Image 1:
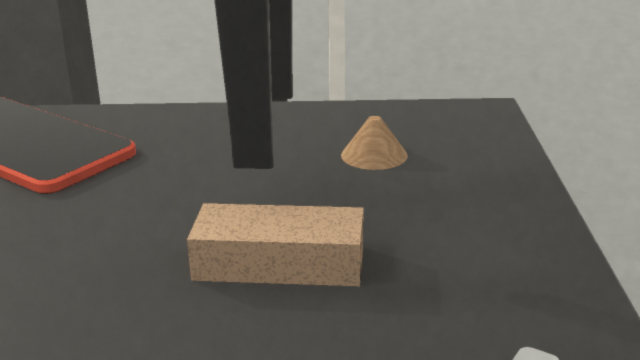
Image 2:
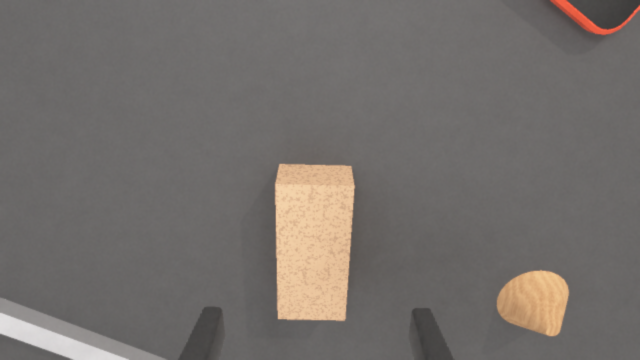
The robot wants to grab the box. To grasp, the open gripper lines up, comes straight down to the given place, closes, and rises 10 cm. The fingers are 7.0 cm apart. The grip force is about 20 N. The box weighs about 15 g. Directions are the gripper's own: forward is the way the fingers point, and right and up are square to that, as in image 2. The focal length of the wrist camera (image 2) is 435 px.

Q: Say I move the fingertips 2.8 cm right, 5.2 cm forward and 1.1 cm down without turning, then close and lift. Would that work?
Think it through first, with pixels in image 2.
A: Open fingertips: [302, 263] and [444, 264]
Their height above the table: 1.7 cm
Way in: a finger hits the box at [300, 282].
Answer: No
